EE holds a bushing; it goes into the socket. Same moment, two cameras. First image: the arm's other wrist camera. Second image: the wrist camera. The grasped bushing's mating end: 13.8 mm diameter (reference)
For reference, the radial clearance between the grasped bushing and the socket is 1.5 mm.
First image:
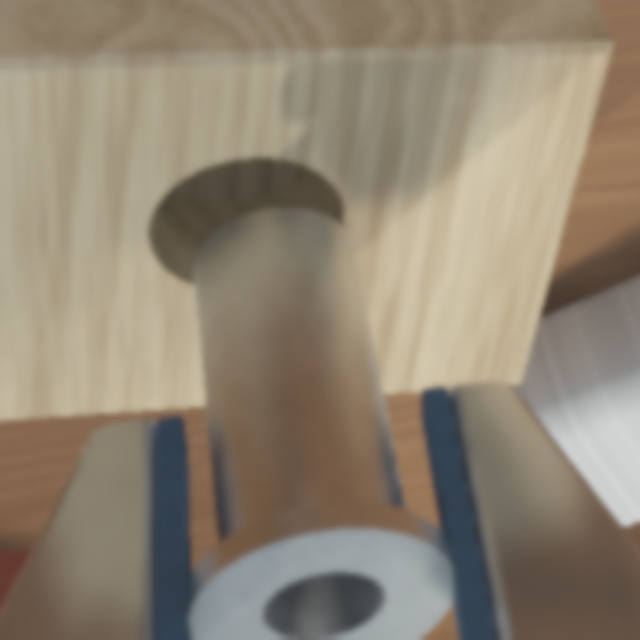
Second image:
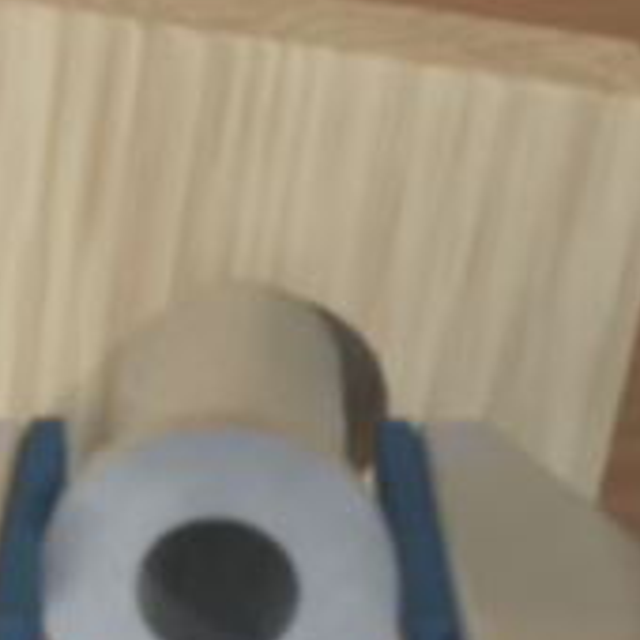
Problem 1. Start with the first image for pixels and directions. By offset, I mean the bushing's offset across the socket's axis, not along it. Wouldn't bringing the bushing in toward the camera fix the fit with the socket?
Yes
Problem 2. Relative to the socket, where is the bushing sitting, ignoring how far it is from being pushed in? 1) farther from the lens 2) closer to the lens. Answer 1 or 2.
1
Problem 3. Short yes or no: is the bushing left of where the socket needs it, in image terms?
No
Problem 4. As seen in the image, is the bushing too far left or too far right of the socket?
Too far right
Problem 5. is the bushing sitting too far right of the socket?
yes
